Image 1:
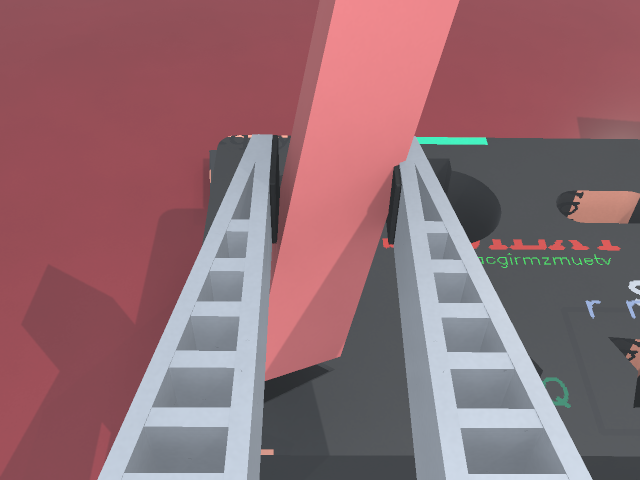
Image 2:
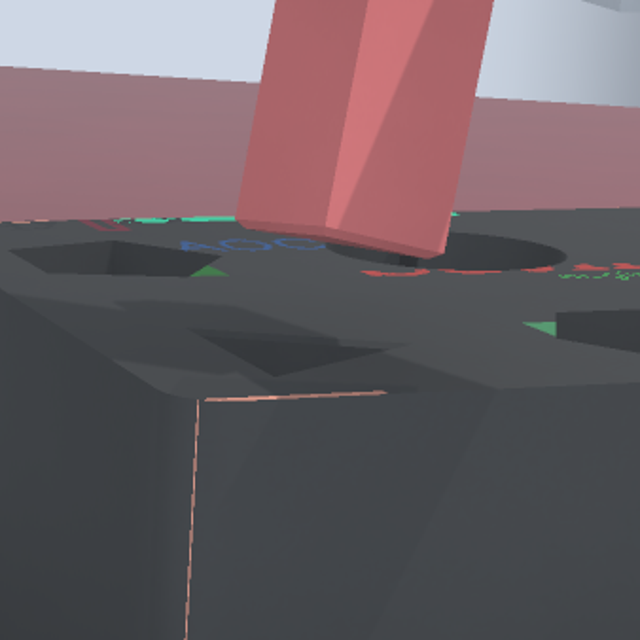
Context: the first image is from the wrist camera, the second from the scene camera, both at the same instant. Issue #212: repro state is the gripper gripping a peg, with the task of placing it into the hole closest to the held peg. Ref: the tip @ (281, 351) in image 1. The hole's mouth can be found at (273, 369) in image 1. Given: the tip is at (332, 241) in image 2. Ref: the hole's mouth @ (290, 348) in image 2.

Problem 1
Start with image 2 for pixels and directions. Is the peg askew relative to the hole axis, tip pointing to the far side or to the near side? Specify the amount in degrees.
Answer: 11° to the near side
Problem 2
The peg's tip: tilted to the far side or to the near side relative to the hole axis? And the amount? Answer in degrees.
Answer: 11° to the near side
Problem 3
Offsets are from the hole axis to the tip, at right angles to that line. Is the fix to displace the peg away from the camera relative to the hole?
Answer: Yes
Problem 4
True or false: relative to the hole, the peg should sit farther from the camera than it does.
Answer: True
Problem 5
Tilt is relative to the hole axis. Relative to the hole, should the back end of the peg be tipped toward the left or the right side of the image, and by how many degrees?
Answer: Toward the left side, 7 degrees
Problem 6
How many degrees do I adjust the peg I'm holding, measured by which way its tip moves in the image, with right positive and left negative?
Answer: 7°
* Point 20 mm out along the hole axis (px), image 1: (270, 318)
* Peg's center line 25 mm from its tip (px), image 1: (301, 271)
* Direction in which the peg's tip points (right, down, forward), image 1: [-0.20, 0.77, 0.61]
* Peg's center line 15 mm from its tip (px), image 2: (358, 104)
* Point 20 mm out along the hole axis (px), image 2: (302, 171)
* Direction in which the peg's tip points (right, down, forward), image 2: [-0.17, 0.98, 0.13]
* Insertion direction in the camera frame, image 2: [-0.02, 0.96, 0.29]
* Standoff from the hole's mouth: 12.8 mm
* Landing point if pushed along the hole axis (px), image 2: (324, 355)
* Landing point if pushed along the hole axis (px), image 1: (282, 382)
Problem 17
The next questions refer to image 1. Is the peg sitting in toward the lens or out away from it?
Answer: in
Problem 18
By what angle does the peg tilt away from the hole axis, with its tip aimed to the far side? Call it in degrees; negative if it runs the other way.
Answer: -6
